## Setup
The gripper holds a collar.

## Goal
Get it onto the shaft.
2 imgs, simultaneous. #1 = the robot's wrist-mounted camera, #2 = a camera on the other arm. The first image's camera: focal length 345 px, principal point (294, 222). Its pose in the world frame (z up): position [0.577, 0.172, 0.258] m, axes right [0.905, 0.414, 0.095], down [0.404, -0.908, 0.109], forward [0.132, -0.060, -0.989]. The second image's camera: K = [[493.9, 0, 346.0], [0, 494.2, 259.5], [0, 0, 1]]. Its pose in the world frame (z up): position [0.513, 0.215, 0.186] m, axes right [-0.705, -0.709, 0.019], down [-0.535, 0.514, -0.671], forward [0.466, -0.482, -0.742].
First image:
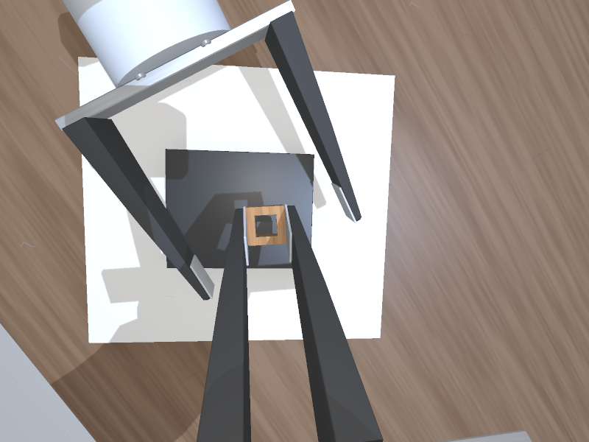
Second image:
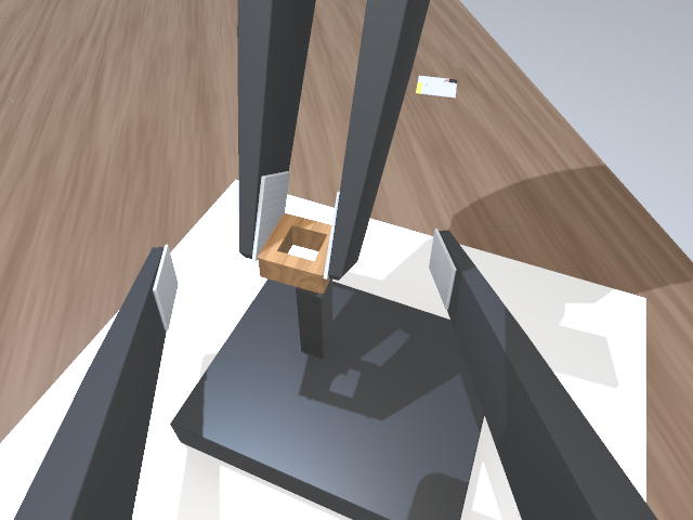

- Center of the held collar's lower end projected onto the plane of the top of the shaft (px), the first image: (265, 220)
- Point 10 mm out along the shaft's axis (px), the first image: (264, 232)
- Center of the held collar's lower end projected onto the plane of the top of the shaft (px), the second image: (305, 294)

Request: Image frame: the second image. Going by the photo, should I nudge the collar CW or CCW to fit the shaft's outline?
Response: Nudge it 5° CW.

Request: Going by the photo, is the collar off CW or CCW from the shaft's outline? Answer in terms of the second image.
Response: It's off 5° CCW.
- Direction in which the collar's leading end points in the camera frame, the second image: [-0.05, 0.68, 0.74]
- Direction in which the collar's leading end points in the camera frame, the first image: [-0.07, -0.13, 0.99]
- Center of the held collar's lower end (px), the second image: (303, 262)
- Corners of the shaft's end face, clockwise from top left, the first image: (256, 221), (272, 222), (272, 237), (256, 237)
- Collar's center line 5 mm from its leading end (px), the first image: (266, 225)
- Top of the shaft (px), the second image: (314, 283)
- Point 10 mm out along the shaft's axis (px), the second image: (313, 262)
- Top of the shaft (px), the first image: (264, 229)
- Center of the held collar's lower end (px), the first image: (266, 223)

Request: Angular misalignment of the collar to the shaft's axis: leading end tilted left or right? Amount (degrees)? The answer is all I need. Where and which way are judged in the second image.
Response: 2° left

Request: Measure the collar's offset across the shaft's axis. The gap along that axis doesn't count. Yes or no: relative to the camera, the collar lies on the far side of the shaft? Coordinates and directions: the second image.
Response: No
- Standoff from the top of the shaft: 15.4 mm
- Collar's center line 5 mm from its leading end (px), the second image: (302, 250)

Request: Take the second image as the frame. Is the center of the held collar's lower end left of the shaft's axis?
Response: Yes

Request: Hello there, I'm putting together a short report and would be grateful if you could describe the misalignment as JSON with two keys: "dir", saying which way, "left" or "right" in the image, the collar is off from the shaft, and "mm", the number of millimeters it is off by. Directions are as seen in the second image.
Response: {"dir": "left", "mm": 3.0}
